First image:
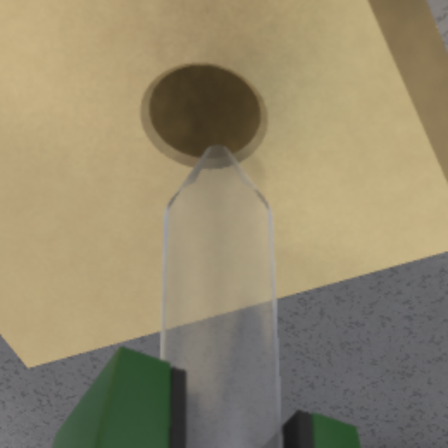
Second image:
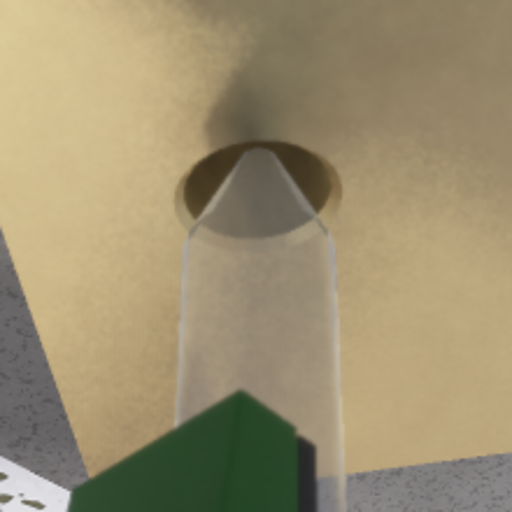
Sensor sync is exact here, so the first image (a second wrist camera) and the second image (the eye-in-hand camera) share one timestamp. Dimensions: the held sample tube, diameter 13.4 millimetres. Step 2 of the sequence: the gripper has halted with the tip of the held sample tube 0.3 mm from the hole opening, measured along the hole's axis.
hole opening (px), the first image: (203, 118)
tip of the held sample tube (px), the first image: (217, 155)
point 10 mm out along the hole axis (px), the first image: (195, 167)
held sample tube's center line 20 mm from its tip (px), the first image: (218, 265)
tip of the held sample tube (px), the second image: (259, 160)
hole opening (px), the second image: (258, 198)
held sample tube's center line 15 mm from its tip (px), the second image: (258, 278)
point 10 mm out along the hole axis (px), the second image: (267, 280)
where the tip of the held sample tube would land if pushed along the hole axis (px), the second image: (258, 158)
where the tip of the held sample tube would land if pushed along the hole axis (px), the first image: (217, 153)
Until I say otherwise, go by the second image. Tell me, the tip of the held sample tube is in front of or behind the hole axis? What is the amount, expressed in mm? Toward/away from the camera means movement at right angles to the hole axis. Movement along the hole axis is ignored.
in front, 5.7 mm
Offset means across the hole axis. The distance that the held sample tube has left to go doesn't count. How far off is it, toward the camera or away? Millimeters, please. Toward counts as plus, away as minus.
+5.7 mm
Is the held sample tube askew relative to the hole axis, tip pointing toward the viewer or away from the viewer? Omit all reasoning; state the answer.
away
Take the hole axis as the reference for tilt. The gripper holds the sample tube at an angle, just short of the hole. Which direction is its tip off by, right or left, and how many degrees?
Right, 4 degrees
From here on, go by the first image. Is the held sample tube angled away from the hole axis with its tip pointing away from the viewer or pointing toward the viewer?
toward
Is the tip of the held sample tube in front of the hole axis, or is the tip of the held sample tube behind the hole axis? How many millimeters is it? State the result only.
behind, 5.1 mm
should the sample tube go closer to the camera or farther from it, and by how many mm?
closer to the camera, 5.1 mm
